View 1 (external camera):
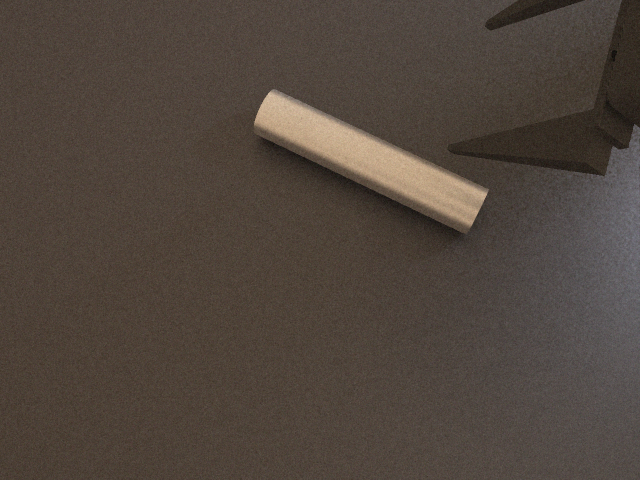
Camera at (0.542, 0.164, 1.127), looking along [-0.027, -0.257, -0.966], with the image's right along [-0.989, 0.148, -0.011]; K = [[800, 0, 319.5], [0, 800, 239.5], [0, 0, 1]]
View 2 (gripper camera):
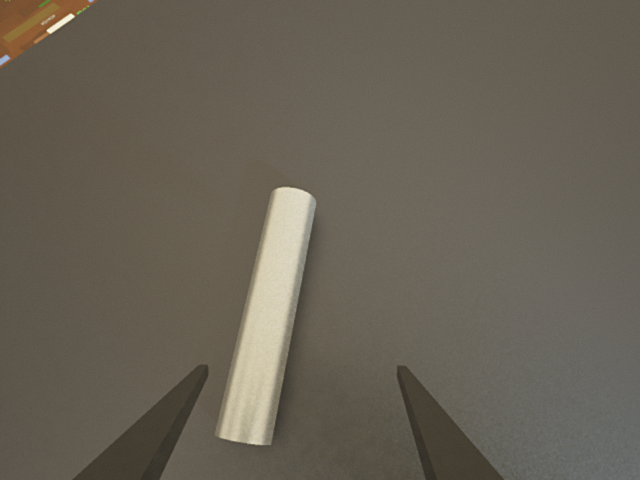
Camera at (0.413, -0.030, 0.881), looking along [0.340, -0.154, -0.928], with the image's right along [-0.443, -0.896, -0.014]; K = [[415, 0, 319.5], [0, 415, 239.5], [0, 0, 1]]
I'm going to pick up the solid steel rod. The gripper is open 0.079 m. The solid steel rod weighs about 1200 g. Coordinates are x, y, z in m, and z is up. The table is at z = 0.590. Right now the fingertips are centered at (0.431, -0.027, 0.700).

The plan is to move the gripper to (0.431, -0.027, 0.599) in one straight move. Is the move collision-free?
No
